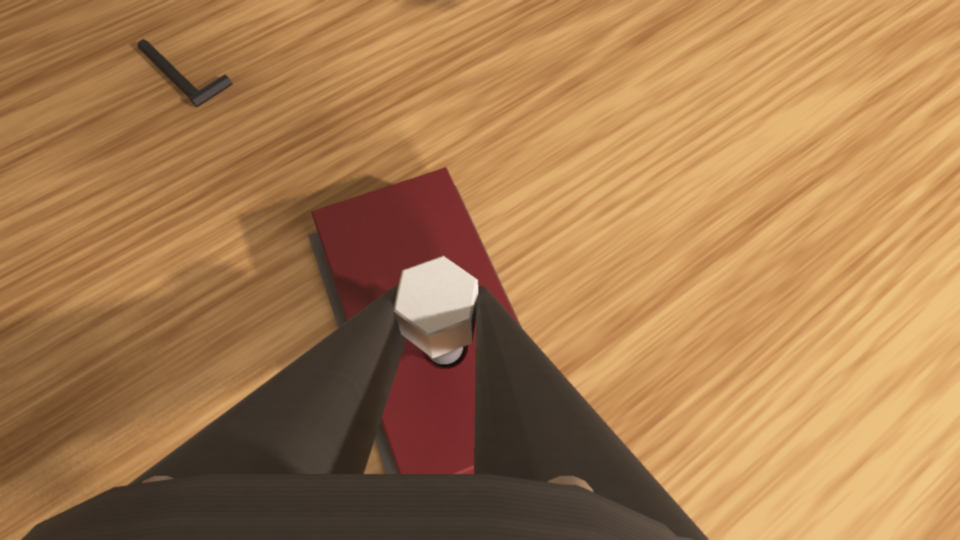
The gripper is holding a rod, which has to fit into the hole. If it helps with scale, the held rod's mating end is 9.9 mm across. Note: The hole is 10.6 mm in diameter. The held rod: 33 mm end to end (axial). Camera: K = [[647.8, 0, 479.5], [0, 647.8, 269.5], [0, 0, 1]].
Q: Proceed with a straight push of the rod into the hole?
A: Yes. It's lined up and straight, so guide it straight in.
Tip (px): (444, 346)
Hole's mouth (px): (444, 346)
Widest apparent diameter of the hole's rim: 40 px
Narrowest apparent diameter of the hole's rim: 37 px
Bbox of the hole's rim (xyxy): [425, 328, 464, 365]
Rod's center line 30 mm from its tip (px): (436, 300)
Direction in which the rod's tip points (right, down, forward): [0.01, 0.45, 0.89]

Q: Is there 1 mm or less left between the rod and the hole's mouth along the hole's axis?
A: Yes
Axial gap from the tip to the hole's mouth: 0.02 cm
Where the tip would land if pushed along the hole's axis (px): (444, 346)
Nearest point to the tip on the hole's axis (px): (444, 346)
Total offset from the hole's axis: 0.02 cm
